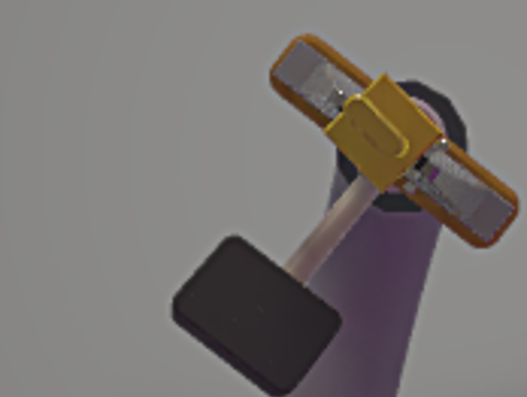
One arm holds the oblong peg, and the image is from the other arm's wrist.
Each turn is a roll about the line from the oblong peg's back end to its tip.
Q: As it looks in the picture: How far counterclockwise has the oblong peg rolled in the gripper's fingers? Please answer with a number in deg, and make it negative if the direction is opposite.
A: -8
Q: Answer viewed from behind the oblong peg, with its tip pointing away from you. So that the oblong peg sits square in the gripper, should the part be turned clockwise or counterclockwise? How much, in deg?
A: clockwise, 8 deg
